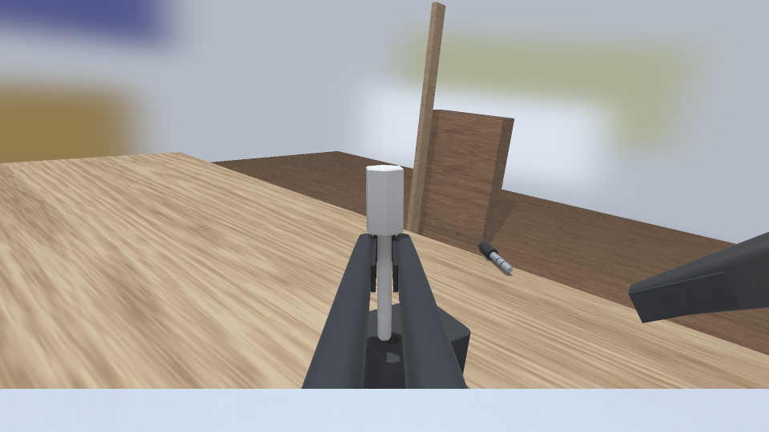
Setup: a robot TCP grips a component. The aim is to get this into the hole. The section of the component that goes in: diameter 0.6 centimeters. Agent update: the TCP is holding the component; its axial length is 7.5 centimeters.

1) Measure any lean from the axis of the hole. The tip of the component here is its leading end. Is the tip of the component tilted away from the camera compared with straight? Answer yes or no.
no
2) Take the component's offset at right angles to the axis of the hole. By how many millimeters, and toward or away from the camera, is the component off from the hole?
1 mm toward the camera.
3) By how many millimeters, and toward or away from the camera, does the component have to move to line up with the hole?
1 mm away from the camera.
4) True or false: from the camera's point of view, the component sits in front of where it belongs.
True
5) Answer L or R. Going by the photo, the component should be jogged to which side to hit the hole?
R
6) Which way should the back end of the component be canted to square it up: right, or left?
It should be canted right.
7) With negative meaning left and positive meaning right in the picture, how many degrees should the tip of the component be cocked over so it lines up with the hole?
-5.3°
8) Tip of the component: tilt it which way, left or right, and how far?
5.3° to the left
